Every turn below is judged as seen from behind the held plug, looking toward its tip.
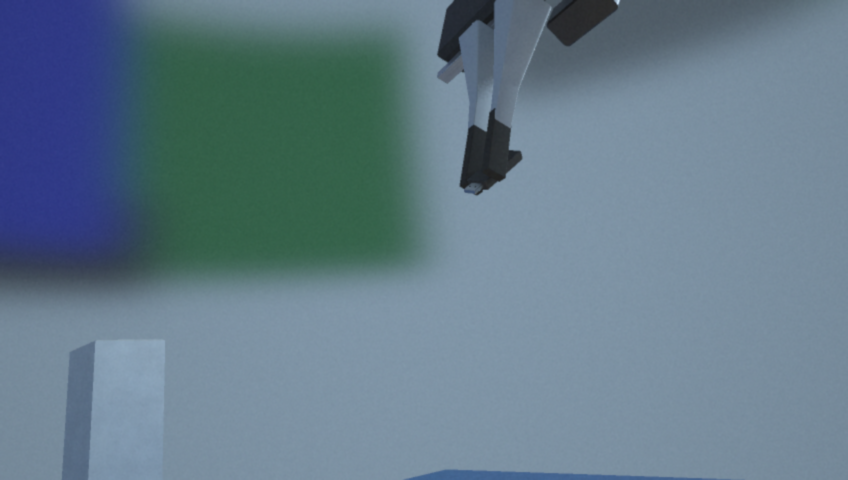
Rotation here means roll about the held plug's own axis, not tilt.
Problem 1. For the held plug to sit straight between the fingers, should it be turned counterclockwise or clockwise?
clockwise
